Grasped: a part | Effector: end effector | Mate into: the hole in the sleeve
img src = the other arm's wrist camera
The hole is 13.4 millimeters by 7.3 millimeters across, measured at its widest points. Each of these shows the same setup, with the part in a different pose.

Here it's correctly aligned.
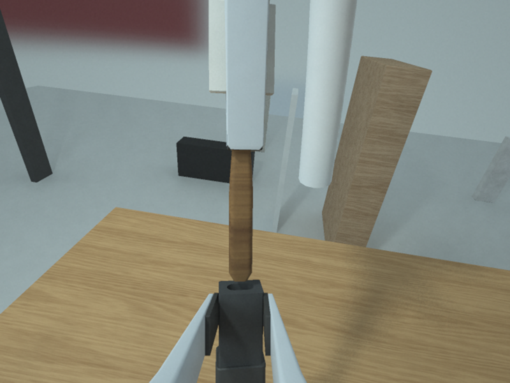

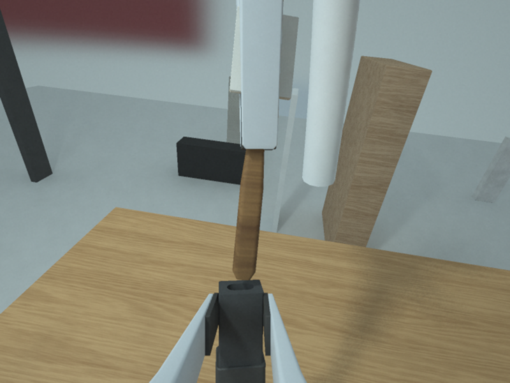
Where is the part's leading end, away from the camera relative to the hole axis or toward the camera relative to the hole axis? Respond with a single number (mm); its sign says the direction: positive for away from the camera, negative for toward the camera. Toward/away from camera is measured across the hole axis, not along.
-1.2
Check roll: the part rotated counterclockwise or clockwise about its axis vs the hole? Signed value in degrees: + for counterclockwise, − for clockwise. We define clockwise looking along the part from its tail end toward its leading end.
+1
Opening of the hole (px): (240, 286)
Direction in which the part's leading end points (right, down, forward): [-0.09, 1.00, 0.02]

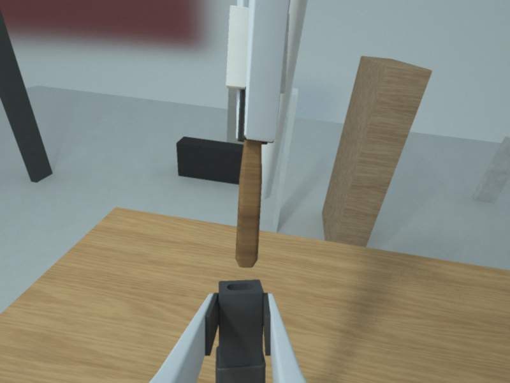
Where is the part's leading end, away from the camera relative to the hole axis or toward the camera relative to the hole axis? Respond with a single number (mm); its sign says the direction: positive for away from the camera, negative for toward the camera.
+5.0
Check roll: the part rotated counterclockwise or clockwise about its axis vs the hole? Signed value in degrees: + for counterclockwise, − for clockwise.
+1
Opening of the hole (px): (240, 286)
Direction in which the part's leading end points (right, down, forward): [-0.05, 1.00, 0.02]

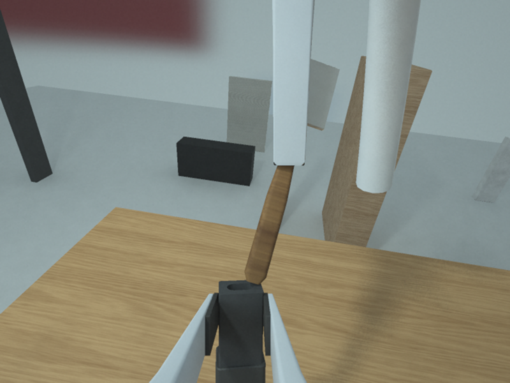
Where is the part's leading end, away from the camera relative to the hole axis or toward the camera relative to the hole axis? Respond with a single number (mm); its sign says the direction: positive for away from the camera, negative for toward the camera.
+1.0
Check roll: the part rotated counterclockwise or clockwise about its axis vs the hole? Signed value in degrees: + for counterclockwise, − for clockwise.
-1
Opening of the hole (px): (240, 286)
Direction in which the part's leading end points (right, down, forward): [-0.28, 0.94, -0.18]

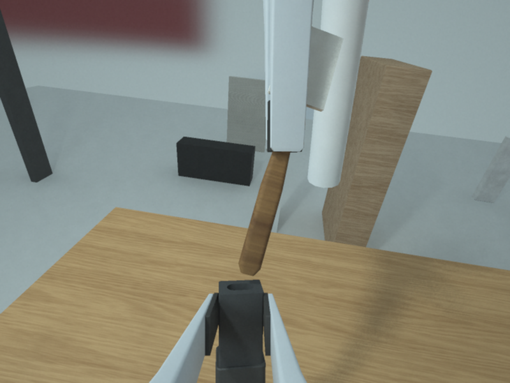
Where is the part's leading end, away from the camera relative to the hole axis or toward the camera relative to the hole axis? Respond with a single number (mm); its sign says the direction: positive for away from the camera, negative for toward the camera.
+0.5
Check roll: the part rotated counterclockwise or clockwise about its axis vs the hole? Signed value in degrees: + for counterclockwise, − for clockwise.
0
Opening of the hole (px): (240, 286)
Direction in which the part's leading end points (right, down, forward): [-0.27, 0.96, -0.04]

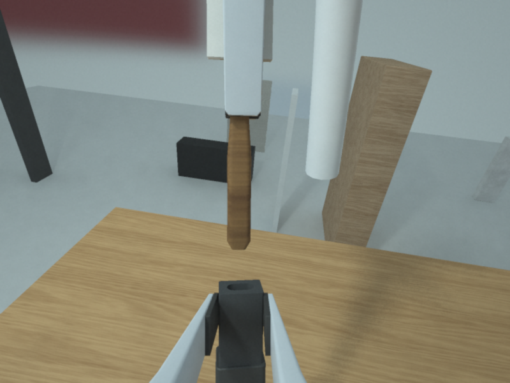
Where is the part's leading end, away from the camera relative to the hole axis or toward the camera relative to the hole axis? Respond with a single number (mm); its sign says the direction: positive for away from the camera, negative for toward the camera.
+1.4
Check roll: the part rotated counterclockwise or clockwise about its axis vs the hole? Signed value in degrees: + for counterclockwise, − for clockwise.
-2
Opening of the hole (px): (240, 286)
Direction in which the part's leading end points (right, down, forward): [-0.01, 1.00, 0.10]
